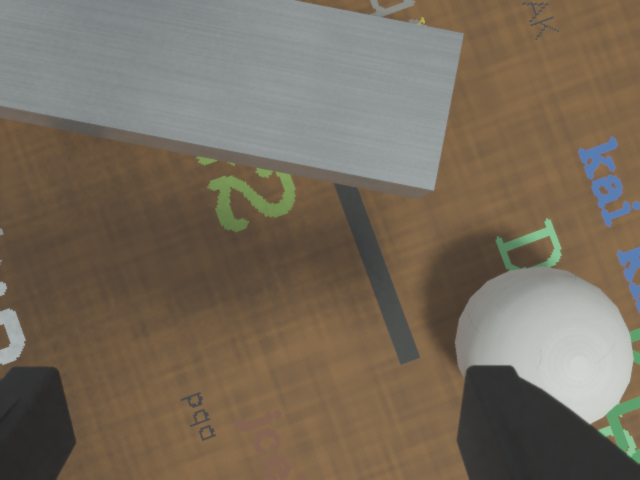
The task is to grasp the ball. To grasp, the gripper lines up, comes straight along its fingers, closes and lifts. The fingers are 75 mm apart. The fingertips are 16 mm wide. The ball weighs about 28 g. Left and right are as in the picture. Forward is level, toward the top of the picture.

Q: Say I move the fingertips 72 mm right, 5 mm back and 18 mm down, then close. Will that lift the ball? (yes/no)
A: no

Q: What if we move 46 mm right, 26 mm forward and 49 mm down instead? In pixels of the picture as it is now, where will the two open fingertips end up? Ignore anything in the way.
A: (313, 263) and (574, 263)
